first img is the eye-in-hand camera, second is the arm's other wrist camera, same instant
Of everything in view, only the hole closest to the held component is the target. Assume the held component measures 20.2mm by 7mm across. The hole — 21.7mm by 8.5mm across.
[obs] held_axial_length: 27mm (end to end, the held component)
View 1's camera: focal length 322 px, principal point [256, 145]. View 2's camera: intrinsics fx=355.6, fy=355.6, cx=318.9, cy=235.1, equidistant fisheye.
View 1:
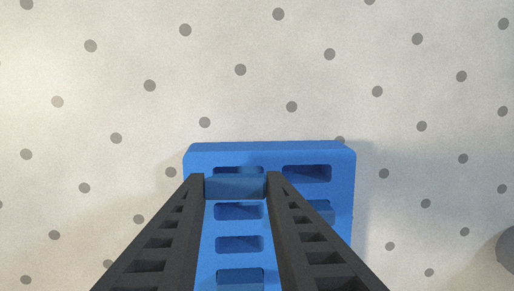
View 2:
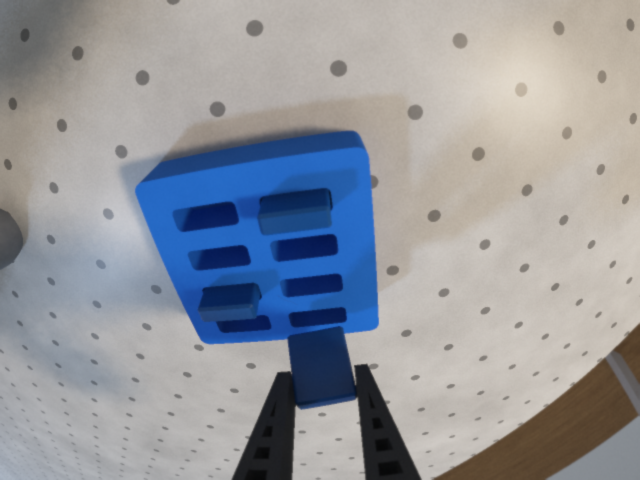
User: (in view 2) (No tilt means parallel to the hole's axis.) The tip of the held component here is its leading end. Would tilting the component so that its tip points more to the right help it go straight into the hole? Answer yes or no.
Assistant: yes
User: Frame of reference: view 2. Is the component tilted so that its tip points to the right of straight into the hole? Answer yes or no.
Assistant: no
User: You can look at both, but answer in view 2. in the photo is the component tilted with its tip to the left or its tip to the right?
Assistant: left
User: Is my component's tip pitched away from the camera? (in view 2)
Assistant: No.
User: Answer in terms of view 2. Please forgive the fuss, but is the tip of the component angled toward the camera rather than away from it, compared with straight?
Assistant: Yes
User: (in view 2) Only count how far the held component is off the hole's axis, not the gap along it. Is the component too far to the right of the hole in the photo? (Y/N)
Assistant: N
